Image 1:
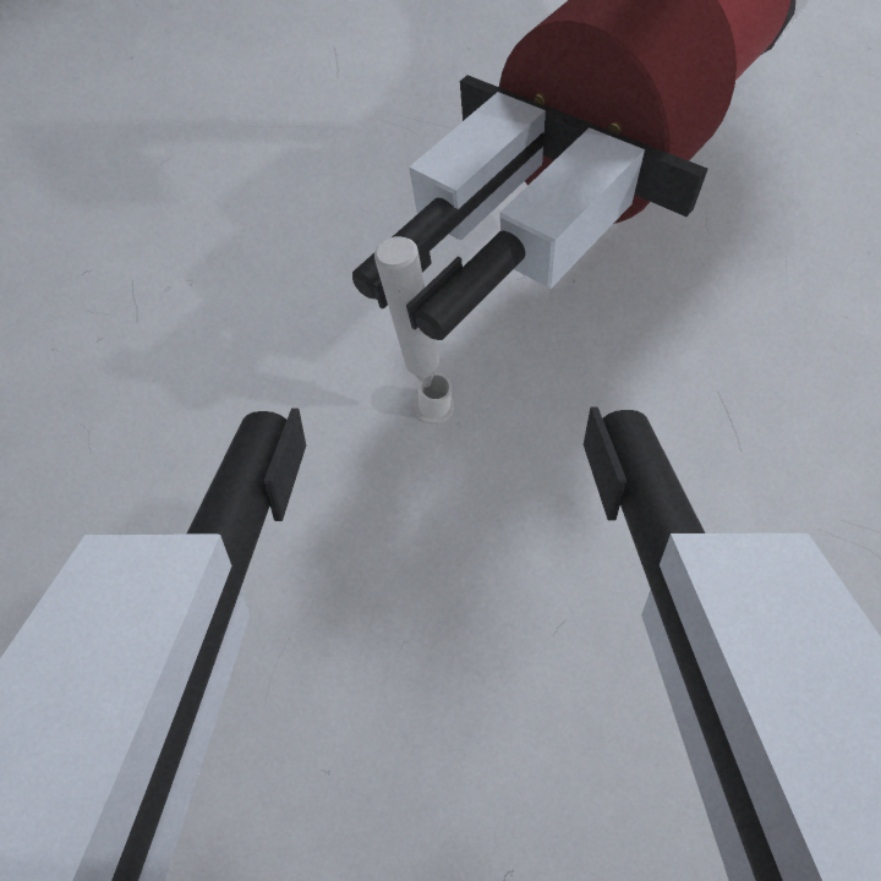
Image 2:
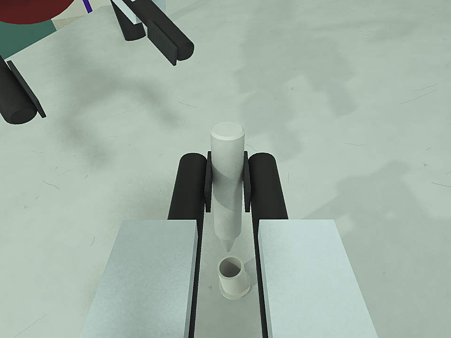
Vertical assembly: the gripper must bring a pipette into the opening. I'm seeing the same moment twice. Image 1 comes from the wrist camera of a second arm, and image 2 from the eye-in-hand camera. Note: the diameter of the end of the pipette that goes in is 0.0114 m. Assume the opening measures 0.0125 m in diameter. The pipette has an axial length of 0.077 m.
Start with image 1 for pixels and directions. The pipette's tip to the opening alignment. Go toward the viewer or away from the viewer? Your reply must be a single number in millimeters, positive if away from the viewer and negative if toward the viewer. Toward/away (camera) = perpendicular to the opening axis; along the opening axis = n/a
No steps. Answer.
+4.0
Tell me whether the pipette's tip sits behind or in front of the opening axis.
In front
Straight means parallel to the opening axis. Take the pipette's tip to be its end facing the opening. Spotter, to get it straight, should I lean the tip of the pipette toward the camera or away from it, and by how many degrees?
Away from the camera, 4°
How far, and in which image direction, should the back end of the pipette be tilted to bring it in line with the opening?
9° to the right
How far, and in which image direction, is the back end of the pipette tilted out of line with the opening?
9° to the left
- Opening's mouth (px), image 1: (435, 386)
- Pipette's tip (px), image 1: (427, 385)
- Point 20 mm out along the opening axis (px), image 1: (436, 363)
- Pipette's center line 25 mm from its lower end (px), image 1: (419, 351)
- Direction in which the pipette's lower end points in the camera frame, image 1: [0.11, 0.45, 0.88]
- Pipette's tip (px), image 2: (227, 250)
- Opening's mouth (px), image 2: (230, 267)
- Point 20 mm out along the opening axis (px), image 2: (224, 246)
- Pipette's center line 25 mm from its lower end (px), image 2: (227, 219)
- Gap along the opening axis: 8.4 mm
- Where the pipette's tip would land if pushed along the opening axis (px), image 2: (230, 258)
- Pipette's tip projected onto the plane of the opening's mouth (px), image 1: (427, 394)
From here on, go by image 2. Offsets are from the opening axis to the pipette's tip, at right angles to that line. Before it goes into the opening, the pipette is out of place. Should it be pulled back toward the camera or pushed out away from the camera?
Pulled back
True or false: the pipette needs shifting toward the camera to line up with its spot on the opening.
True
